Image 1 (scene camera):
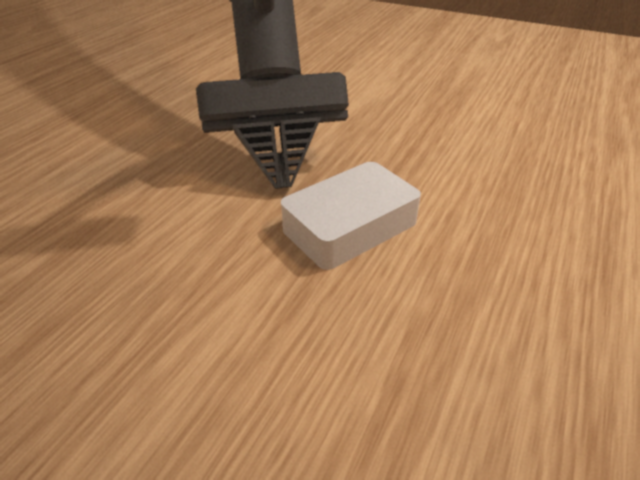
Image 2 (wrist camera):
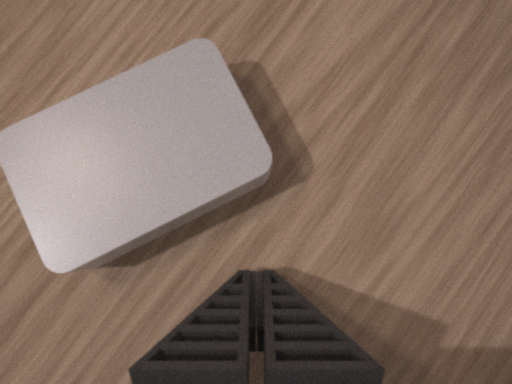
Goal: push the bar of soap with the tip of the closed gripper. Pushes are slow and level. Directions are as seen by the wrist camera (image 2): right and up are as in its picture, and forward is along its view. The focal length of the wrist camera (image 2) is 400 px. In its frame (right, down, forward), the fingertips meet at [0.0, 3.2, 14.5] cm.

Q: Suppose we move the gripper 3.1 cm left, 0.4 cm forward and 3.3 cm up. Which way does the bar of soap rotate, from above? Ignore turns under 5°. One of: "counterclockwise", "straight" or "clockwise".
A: straight

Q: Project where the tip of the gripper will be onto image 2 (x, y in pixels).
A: [174, 190]
